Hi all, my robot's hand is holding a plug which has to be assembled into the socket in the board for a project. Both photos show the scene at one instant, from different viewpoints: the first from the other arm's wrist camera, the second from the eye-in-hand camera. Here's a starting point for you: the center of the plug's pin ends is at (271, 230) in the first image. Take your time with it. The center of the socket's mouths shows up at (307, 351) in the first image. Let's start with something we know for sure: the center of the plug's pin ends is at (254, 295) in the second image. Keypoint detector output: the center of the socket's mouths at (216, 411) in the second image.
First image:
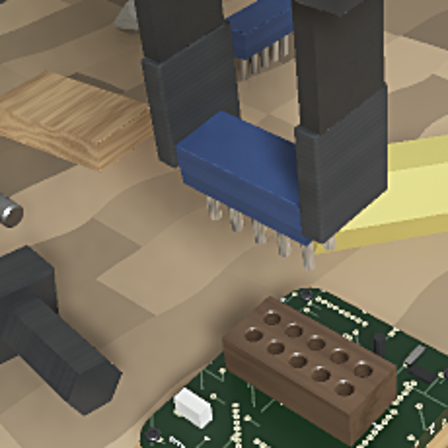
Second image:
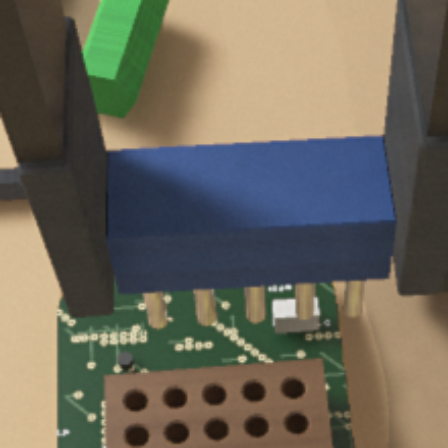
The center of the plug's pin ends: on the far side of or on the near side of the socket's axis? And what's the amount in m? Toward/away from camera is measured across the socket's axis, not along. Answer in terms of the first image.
0.0067 m to the far side
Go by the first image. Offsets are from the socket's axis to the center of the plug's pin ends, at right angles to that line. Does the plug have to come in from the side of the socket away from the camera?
Yes
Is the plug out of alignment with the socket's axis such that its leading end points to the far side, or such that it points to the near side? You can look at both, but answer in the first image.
Far side
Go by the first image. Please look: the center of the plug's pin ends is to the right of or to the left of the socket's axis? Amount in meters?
0.0065 m left
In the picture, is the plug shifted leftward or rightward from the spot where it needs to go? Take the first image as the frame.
It's shifted leftward.
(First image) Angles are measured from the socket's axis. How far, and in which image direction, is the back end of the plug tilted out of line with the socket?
3° to the left
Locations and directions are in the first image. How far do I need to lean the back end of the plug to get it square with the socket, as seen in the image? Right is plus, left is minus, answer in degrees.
3°
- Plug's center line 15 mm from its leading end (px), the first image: (263, 187)
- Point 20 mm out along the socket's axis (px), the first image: (302, 300)
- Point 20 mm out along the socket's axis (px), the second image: (208, 358)
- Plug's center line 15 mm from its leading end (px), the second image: (251, 233)
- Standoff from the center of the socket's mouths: 0.0392 m
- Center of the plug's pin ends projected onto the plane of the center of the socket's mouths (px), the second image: (262, 409)
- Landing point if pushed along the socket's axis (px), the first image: (282, 335)
